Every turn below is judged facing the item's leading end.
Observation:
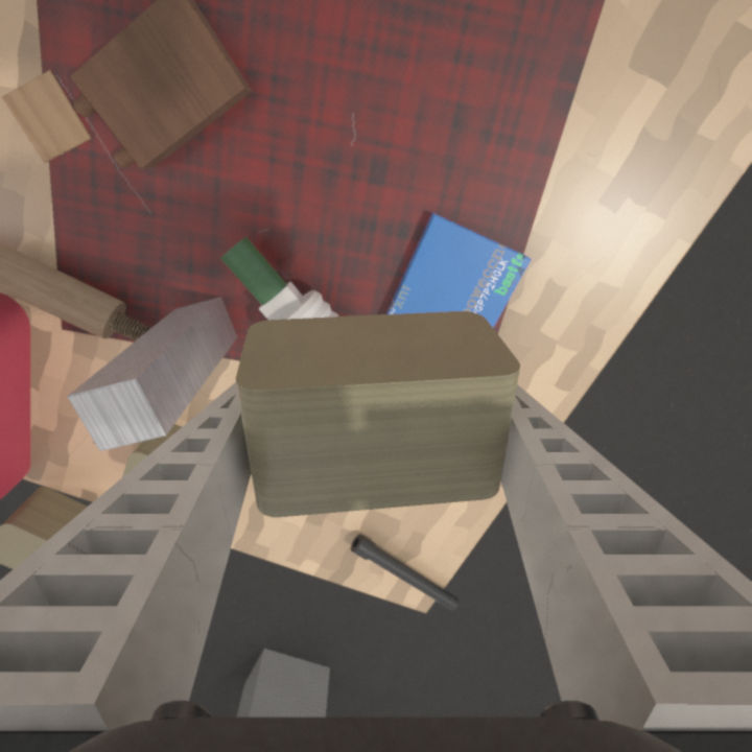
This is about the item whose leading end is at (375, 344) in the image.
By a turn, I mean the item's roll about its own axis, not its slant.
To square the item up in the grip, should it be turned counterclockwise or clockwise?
Clockwise

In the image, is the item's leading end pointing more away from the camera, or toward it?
Toward
